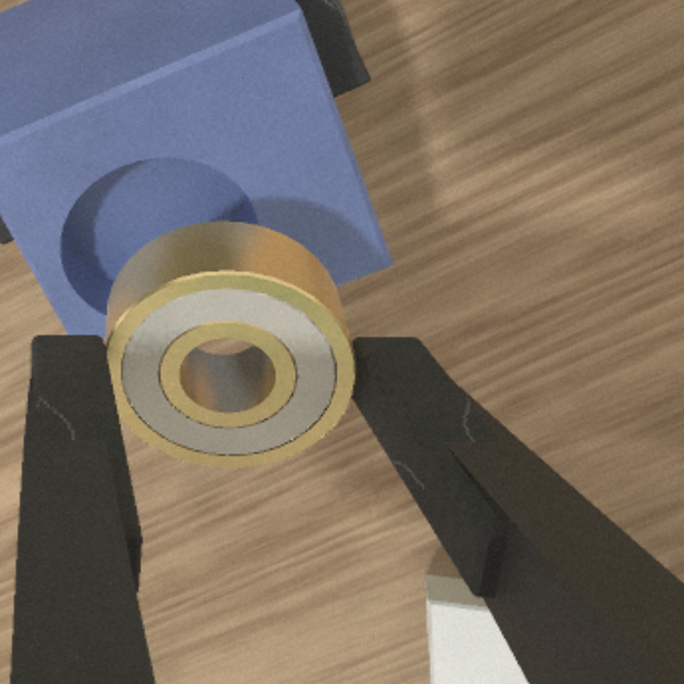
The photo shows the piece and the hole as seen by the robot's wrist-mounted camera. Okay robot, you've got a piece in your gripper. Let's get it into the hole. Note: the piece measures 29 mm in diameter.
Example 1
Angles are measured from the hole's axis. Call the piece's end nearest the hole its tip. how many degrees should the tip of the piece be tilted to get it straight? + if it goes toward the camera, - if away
+2°
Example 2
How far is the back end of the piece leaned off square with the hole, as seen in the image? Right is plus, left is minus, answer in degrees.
-8°
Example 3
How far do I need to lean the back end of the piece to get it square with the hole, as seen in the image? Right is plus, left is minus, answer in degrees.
8°
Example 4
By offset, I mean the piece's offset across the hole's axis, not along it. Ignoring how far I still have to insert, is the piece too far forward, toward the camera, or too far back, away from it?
It's too far forward.
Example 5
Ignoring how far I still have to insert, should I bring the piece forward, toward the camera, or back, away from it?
I should bring it back.
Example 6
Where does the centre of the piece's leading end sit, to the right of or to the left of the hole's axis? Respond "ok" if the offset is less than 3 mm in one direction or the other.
Right
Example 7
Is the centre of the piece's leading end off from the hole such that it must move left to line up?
Yes
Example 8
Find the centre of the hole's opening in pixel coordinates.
(159, 245)
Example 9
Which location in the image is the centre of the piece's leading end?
(222, 319)
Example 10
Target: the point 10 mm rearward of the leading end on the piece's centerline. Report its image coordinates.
(226, 373)
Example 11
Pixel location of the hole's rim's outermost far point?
(181, 322)
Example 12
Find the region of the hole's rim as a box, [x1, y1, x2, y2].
[60, 157, 259, 326]
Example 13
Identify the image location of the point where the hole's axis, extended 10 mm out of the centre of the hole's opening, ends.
(169, 286)
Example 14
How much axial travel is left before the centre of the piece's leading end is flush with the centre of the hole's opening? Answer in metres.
0.0209 m
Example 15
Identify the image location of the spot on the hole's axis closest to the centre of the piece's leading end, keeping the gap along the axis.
(182, 337)
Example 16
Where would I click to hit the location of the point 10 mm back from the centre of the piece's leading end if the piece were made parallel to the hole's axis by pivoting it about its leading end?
(239, 373)
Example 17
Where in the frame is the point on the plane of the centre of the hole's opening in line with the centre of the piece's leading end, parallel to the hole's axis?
(194, 229)
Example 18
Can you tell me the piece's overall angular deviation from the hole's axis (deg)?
8
